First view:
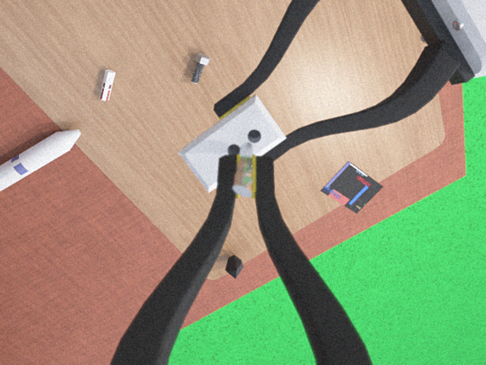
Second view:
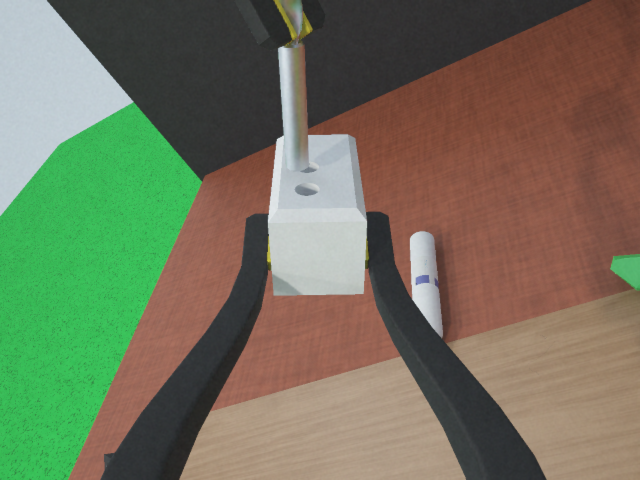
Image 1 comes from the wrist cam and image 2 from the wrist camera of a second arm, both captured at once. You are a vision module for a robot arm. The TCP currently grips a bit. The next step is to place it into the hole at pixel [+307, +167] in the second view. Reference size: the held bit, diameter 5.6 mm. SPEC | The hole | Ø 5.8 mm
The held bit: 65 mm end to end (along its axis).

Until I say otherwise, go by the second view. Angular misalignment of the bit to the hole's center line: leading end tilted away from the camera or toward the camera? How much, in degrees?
1.4 degrees toward

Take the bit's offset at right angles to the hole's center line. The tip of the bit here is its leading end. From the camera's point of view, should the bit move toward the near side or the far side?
Toward the far side.
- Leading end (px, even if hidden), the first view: (247, 148)
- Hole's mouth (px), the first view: (233, 150)
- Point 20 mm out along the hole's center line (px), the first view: (231, 159)
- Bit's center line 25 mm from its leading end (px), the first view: (245, 160)
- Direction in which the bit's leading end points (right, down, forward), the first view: [0.03, -0.25, 0.97]
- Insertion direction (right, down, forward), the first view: [0.02, -0.23, 0.97]
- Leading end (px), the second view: (297, 167)
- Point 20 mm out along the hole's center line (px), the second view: (305, 90)
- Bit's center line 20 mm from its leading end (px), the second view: (293, 85)
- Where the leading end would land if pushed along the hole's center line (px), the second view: (298, 178)
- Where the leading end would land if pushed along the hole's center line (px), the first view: (247, 147)

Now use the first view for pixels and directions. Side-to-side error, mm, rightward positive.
6 mm

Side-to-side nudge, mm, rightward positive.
-6 mm
